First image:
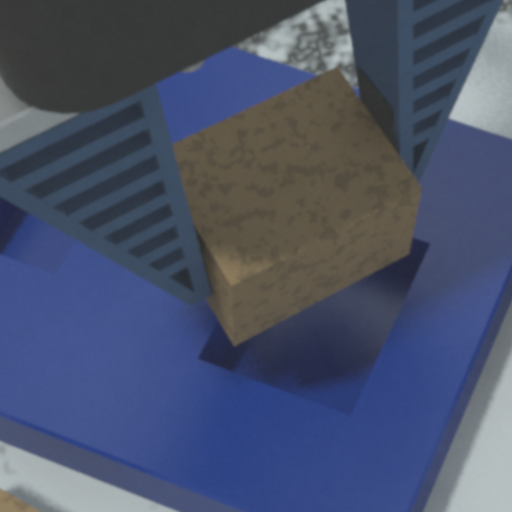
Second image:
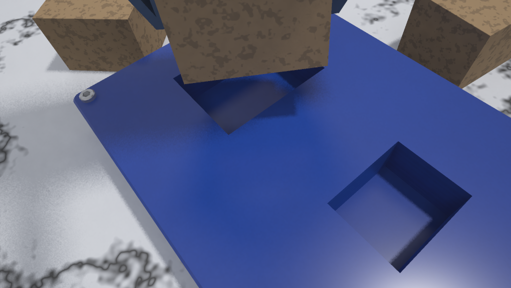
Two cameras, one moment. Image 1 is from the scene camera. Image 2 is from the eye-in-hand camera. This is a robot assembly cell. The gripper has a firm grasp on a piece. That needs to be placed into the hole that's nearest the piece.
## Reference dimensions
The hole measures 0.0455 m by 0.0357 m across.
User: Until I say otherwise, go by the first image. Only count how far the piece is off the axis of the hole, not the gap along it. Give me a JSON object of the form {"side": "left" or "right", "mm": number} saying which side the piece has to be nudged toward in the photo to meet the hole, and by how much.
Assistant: {"side": "right", "mm": 5.2}

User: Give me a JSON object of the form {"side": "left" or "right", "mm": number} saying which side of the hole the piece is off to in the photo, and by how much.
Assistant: {"side": "left", "mm": 5.2}

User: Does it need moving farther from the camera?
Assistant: No.

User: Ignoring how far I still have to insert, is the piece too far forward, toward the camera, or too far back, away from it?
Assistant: It's too far back.

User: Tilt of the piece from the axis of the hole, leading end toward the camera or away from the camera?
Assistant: away

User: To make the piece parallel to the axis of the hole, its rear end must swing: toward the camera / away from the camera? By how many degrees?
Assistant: away, 5°

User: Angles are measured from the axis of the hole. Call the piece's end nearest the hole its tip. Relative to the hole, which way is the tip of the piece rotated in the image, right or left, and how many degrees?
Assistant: Left, 4 degrees

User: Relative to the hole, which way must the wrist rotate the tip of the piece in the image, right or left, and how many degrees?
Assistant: Right, 4 degrees

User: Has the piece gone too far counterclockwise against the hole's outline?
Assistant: No

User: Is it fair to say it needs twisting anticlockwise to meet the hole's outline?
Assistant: Yes

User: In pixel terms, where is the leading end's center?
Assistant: [284, 238]

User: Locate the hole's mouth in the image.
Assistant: [317, 299]

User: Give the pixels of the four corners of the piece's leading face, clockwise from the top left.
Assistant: [159, 223], [331, 139], [408, 253], [234, 346]

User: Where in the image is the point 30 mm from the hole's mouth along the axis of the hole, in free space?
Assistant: [308, 228]

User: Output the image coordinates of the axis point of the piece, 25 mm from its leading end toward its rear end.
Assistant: [286, 181]

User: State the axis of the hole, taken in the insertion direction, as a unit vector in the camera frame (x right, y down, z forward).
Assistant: [-0.02, 0.52, 0.85]

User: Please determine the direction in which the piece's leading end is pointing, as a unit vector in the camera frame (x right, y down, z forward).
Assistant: [-0.11, 0.45, 0.89]

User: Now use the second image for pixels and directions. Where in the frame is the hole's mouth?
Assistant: [248, 73]

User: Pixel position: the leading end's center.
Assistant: [252, 43]

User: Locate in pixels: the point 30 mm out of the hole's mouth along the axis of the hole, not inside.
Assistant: [239, 1]

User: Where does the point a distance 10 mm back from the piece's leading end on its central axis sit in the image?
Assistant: [248, 14]

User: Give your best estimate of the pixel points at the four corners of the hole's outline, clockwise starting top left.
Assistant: [172, 78], [263, 24], [324, 67], [228, 135]

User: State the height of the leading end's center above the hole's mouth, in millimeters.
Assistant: 19.1 mm

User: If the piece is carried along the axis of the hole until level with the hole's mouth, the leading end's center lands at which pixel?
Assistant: [256, 85]

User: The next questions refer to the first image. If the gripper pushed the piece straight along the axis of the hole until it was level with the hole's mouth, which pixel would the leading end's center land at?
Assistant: [291, 283]

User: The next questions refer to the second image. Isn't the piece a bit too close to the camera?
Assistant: Yes

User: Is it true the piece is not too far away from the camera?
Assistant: Yes

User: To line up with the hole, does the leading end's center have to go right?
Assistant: no

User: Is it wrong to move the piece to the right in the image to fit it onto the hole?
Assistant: Yes
